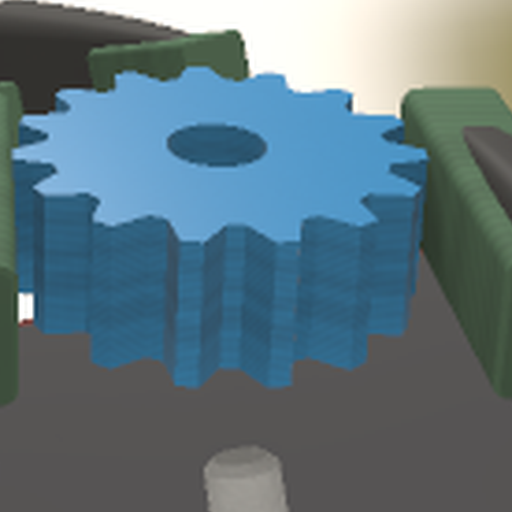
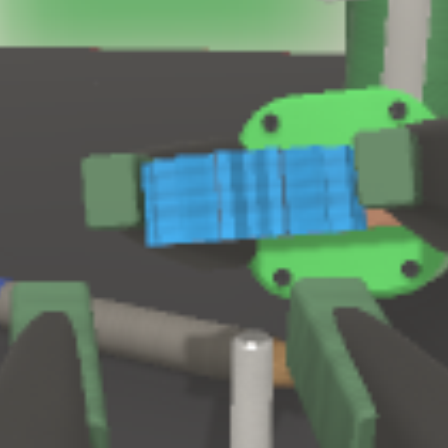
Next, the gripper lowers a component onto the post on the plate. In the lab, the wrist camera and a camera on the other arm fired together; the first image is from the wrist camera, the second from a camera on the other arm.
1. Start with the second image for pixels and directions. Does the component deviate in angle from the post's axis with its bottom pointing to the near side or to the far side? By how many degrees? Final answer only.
21 degrees to the near side
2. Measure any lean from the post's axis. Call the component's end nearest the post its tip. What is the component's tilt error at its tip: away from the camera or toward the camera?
The tip is off by 21° toward the camera.
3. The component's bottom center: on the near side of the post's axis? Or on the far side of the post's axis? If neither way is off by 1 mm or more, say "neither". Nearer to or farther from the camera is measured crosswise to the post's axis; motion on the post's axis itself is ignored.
Far side
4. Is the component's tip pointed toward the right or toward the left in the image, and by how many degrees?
Toward the right, 5°
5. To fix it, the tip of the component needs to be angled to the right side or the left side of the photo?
It needs to be angled to the left side.
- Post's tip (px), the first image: [239, 456]
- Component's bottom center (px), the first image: [210, 277]
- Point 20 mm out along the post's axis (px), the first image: [207, 262]
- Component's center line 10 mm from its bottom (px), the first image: [214, 187]
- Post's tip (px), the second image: [253, 336]
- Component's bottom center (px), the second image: [257, 237]
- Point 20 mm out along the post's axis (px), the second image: [255, 234]
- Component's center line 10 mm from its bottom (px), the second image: [253, 182]
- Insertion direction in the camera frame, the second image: [0.05, 0.94, 0.34]
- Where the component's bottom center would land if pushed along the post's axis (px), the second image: [255, 333]
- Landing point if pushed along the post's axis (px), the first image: [241, 461]
